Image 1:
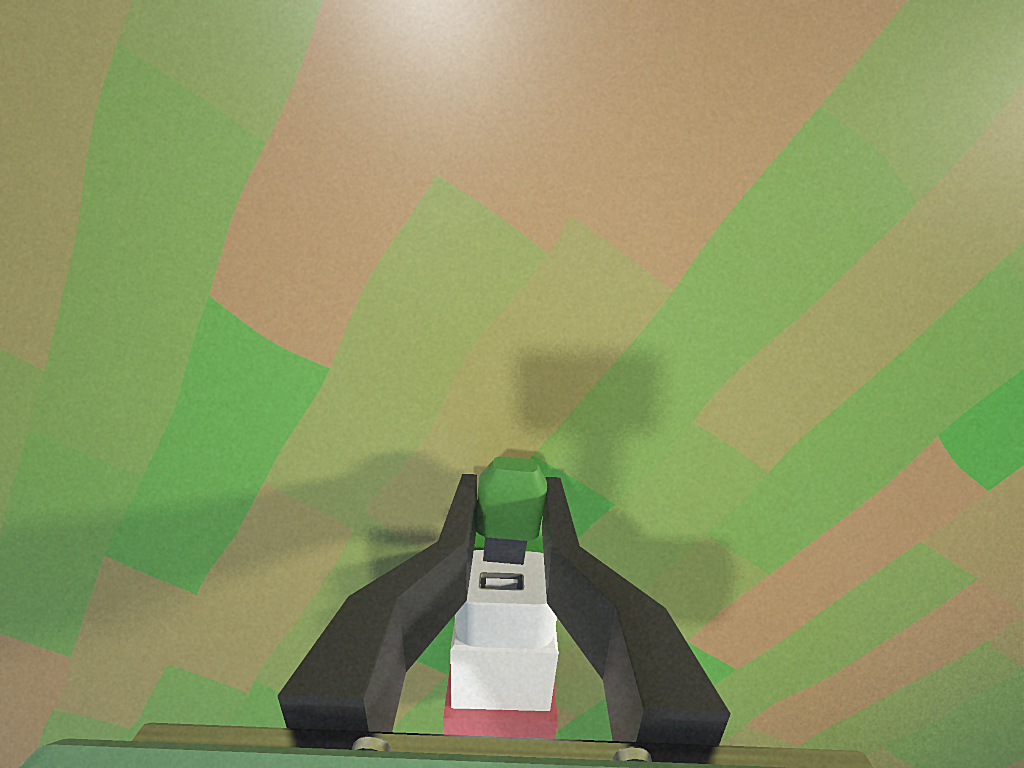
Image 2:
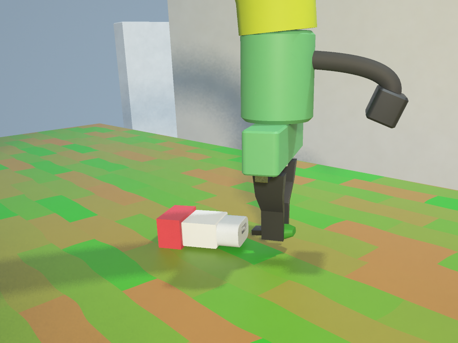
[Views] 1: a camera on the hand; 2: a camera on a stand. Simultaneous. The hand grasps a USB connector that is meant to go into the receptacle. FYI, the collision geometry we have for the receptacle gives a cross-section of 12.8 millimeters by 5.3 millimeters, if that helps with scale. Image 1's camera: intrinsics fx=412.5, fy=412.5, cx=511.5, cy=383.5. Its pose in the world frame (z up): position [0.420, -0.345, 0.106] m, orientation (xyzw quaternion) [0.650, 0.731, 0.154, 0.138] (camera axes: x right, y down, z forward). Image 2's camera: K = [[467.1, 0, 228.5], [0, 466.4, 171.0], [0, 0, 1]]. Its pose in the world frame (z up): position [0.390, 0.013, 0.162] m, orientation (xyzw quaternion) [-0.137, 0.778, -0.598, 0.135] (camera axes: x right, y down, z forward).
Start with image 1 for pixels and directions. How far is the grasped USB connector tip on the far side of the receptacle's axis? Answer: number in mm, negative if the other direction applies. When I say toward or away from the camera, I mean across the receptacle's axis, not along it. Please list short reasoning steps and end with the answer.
Image 1: tip at (503, 557), receptacle at (501, 581)
Image 2: tip at (253, 230), receptacle at (243, 228)
Let g be the gap along the axis, d the offset away from image 1's camera, and s the offset to the right in image 1
s ≈ 0.2 mm
In image 1 it looks 6.4 mm out along the axis: 0.65 g + 0.76 d = 6.4
In image 2 it looks 8.4 mm out along the axis: 0.96 g + 0.1 d - 0.26 s = 8.4
Solving: g = 8.7 mm, d = 1.0 mm
=> 1.0
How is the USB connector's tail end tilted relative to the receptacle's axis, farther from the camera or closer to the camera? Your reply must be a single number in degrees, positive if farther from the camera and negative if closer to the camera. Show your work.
Tip at (503, 557)
30 mm back along its center line: (513, 478)
If it were straight, that would be at (508, 473)
The difference has a component of 4.4 px closer to the camera
At about 2.3 px/mm, that's 4.4 / 2.3 = 1.9 mm
Its tail end leans asin(1.9 / 30) = 4° that way, so its tip points farther from the camera
=> -4
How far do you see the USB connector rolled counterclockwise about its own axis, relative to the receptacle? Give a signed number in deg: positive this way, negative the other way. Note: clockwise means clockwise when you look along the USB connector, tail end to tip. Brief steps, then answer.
Across its tip, its midline runs from (483, 555) to (523, 559)
Matched to the receptacle, that would run from (483, 555) to (523, 558)
So it's rolled about 1° clockwise
=> -1
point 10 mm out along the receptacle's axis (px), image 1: (503, 556)
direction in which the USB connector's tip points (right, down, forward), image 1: [-0.10, 0.88, 0.46]
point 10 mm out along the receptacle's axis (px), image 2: (255, 229)
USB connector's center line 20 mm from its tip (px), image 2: (276, 230)
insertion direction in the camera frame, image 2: [-0.95, -0.04, 0.31]
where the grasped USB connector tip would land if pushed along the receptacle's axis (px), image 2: (243, 229)
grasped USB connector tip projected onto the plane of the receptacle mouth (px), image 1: (502, 578)
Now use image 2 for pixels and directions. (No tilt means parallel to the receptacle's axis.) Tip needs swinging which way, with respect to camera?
Toward the camera.
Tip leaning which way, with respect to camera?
Away from the camera.
